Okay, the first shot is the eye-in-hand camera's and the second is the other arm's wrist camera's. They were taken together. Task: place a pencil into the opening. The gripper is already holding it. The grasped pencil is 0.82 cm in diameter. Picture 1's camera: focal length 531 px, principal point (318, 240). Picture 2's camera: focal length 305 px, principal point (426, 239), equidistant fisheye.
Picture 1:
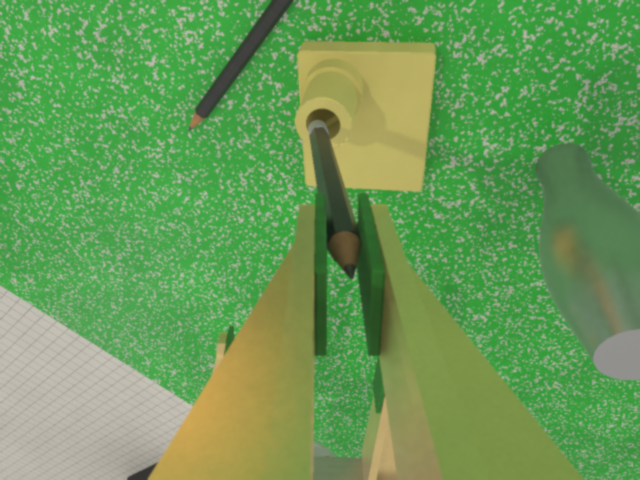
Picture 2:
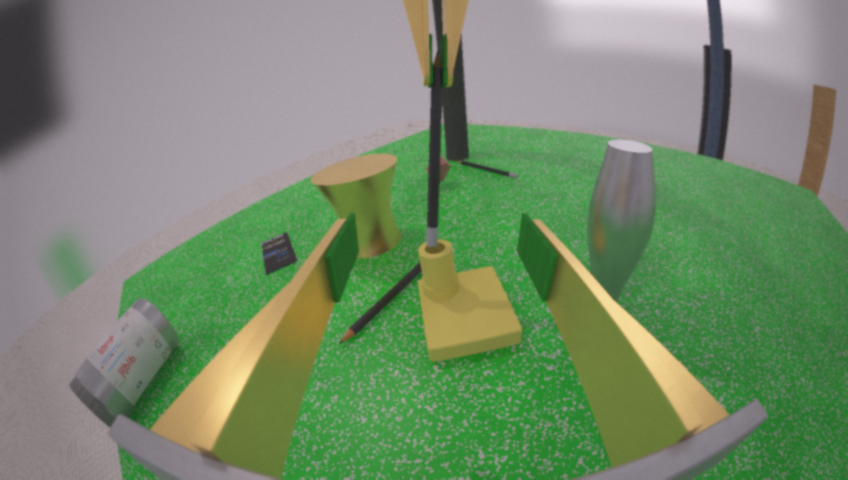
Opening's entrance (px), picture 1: (323, 124)
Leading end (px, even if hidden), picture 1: (317, 129)
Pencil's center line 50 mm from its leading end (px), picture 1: (323, 156)
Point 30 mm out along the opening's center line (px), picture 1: (312, 159)
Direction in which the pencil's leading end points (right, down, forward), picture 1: [-0.05, -0.39, 0.92]
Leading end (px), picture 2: (431, 246)
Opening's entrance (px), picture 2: (435, 248)
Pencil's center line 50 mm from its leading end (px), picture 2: (434, 177)
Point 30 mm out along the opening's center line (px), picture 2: (429, 211)
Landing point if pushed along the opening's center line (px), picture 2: (432, 249)
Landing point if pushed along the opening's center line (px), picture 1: (318, 126)
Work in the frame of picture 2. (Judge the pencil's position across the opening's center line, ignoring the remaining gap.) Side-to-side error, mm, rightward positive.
-2.1 mm
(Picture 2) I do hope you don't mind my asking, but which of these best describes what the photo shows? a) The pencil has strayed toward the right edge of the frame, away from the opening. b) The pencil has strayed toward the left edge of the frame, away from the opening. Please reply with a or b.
b
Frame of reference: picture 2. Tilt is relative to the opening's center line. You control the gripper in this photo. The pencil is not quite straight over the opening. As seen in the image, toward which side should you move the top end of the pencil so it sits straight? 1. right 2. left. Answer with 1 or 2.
2
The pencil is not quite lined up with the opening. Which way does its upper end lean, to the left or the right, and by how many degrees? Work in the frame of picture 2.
To the right, 11°
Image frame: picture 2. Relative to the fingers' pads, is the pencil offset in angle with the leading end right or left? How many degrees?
Left, 3°
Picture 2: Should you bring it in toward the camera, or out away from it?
Out away from it
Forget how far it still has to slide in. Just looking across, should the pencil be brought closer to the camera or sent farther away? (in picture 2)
farther away
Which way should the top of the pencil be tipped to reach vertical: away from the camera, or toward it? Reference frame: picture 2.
toward
